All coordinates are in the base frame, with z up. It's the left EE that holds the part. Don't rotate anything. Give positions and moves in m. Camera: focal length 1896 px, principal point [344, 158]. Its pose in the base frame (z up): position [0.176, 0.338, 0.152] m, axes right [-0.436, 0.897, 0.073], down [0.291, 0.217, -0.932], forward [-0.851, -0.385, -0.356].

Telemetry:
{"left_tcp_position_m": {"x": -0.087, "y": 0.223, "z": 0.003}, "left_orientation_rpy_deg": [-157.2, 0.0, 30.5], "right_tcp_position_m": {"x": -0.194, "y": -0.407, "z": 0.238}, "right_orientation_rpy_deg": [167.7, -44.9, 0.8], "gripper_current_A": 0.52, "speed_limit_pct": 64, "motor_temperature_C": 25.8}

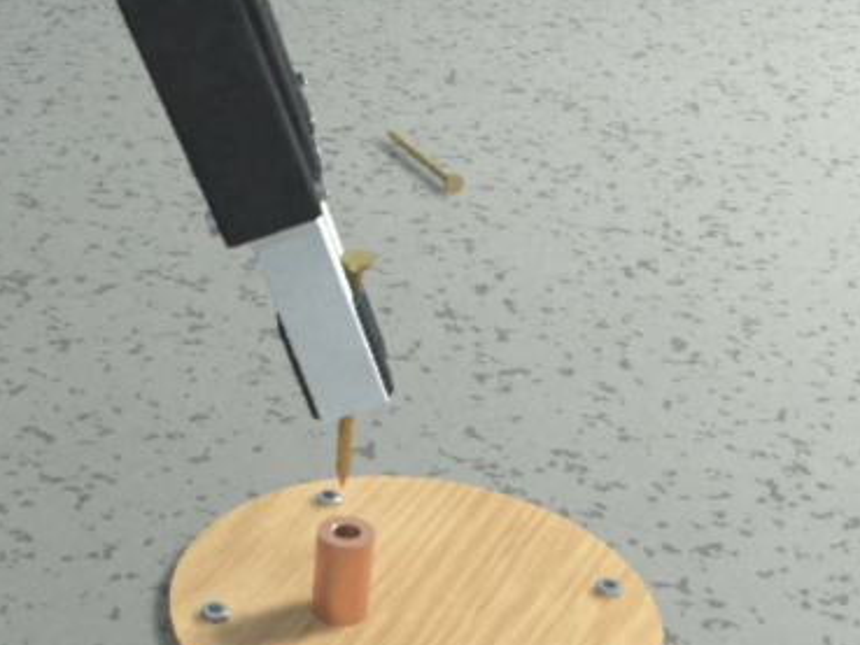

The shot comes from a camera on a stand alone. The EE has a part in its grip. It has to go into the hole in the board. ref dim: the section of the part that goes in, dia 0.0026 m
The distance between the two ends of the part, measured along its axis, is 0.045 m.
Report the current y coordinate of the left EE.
0.223

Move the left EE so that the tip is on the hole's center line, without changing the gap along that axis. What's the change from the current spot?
{"x": -0.001, "y": 0.001, "z": 0.000}

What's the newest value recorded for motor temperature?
25.8 C
